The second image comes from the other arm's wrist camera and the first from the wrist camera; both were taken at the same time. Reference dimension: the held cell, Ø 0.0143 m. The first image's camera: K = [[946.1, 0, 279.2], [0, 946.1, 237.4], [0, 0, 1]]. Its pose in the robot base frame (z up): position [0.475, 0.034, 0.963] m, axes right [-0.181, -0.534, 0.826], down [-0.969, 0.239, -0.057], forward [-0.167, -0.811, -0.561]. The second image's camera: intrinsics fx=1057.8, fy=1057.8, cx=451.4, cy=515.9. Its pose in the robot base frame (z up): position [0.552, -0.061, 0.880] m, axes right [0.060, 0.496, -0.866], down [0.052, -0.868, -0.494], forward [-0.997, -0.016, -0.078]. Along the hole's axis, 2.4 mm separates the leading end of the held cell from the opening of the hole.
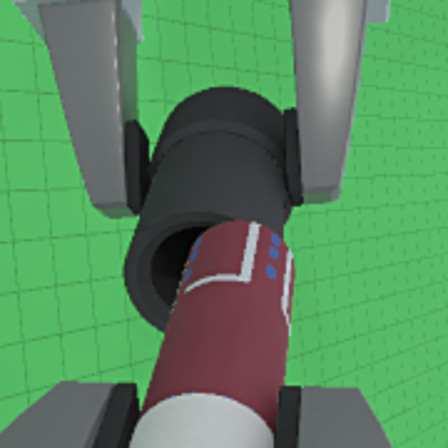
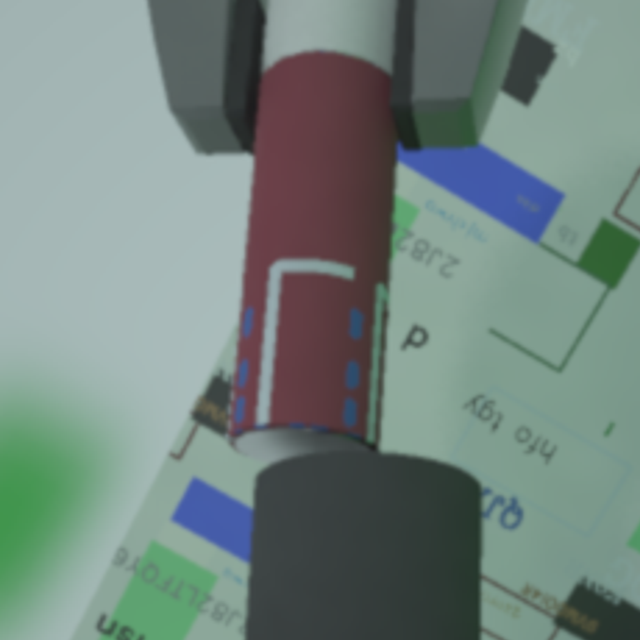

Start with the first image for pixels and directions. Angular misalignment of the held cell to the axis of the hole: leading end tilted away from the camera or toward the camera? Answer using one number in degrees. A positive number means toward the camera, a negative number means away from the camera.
-0.7

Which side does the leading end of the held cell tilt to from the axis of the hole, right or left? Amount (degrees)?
1.9 deg right

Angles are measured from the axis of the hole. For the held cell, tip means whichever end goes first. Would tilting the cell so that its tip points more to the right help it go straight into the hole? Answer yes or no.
no

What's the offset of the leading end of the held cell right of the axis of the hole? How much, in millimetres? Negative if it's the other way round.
+5

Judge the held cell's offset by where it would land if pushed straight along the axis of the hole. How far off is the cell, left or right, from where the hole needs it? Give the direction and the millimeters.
5 mm right

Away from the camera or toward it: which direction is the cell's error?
Toward the camera.
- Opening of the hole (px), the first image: (201, 279)
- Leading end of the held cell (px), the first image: (241, 267)
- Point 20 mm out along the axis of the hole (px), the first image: (184, 364)
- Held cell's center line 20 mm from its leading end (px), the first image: (224, 351)
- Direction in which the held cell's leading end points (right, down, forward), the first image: [0.06, -0.45, 0.89]
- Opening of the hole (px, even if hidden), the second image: (369, 484)
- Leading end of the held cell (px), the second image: (303, 450)
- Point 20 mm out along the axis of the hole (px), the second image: (376, 293)
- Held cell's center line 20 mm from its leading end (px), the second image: (318, 256)
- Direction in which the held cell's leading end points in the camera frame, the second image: [-0.04, 0.97, -0.23]
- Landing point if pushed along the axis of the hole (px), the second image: (302, 475)
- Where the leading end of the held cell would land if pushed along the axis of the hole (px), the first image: (242, 258)
